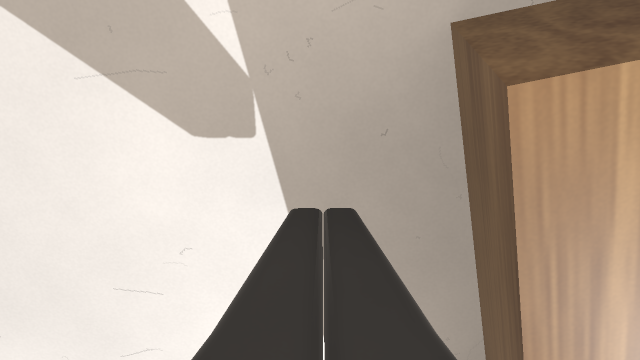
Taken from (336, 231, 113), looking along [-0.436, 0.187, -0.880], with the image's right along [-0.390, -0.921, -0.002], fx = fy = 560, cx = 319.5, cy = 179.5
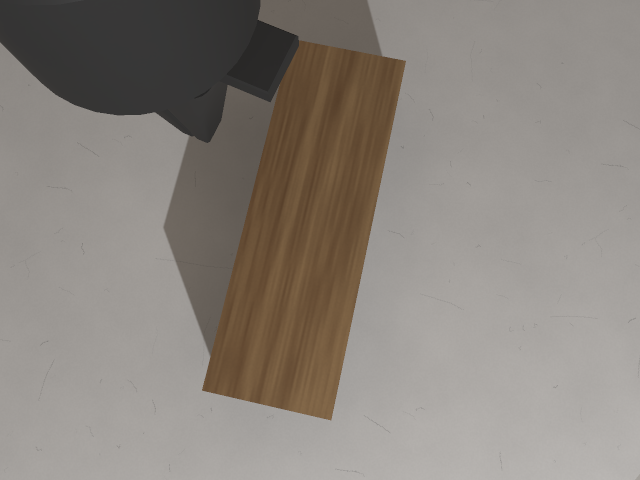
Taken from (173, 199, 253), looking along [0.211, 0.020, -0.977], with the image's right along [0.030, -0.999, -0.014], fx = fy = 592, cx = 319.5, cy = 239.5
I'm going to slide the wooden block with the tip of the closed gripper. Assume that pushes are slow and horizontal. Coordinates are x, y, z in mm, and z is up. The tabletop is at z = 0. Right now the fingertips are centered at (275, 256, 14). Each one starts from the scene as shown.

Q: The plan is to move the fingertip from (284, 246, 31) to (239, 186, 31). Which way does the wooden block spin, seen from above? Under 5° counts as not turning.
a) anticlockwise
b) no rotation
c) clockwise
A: c

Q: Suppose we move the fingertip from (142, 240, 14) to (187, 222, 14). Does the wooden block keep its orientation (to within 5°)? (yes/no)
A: yes

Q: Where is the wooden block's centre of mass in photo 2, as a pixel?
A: (311, 228)

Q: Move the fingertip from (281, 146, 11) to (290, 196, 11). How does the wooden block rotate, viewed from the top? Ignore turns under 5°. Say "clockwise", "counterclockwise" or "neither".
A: counterclockwise

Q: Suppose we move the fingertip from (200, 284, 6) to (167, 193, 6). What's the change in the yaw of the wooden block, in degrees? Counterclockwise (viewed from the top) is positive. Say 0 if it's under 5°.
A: 38

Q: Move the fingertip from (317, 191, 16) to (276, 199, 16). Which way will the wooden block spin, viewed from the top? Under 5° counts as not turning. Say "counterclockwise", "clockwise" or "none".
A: none
